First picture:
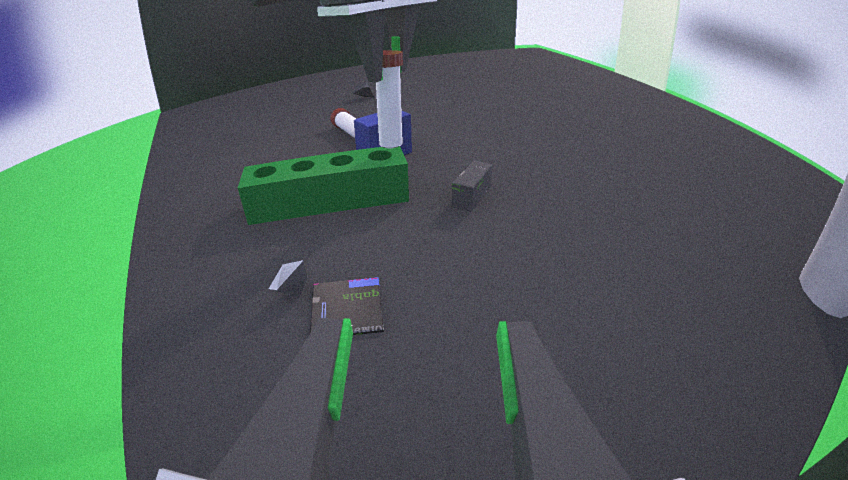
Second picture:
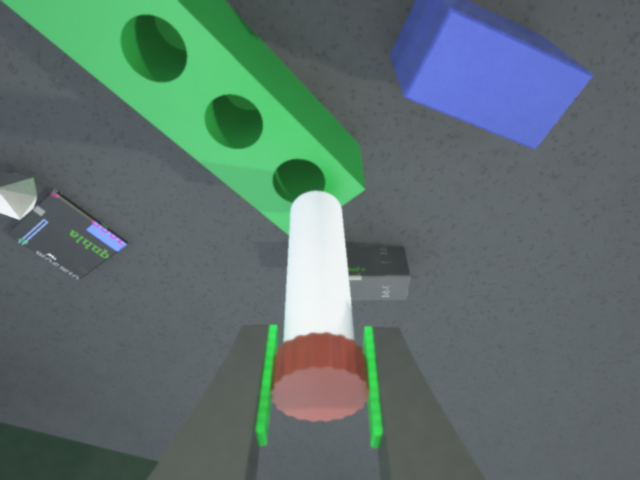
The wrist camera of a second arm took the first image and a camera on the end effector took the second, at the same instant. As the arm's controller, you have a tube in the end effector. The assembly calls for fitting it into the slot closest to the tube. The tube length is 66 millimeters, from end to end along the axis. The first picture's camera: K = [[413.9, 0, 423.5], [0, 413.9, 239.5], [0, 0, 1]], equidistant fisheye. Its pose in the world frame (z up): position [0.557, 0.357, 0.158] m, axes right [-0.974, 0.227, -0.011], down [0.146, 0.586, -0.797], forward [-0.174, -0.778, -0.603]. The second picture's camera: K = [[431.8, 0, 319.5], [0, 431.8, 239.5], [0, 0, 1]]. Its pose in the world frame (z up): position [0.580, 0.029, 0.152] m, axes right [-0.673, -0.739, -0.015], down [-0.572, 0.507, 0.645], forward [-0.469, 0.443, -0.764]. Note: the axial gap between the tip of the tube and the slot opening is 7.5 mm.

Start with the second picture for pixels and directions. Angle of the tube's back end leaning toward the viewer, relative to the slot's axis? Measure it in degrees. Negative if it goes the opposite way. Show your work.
If it were straight, the tube would be seen about 36° from end-on
It's seen about 35° from end-on
Its back end leans 36 - 35 = 1° toward the viewer, so its tip points away from the viewer
Answer: +1
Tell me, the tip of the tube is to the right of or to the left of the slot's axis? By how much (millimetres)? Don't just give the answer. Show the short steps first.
Tip at (316, 210), slot at (298, 182)
Gap along the axis ≈ 7.5 mm
Pushed straight in, it lands at (316, 197)
Its miss has a component of 18.6 px to the right
Scale that way ≈ 2.99 px/mm
Offset = 18.6 / 2.99 = 6.2 mm
Answer: right, 6.2 mm
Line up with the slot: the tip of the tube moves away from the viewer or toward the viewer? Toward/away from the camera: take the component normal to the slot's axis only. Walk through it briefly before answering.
The second picture: tip at (316, 210), slot at (298, 182)
The first picture: tip at (390, 144), slot at (379, 155)
Let g be the gap along the axis, d the offset away from the second picture's camera, and s the offset to the right in the second picture
s ≈ 6.2 mm
In the second picture it looks 8.7 mm out along the axis: 0.54 g + 0.84 d - 0.03 s = 8.7
In the first picture it looks 7.2 mm out along the axis: 0.91 g - 0.28 d + 0.32 s = 7.2
Solving: g = 7.5 mm, d = 5.8 mm
Answer: toward
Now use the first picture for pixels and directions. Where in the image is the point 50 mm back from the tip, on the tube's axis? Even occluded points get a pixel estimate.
(387, 76)
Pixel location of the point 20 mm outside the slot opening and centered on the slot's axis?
(378, 129)
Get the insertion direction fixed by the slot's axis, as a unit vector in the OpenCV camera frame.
[0.01, 0.80, 0.60]
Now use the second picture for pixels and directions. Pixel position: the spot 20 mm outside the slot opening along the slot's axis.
(295, 218)
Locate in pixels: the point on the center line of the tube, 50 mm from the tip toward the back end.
(318, 333)
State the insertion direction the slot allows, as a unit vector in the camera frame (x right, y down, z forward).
[0.02, -0.64, 0.76]
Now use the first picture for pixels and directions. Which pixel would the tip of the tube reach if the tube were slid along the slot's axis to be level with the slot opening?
(391, 153)
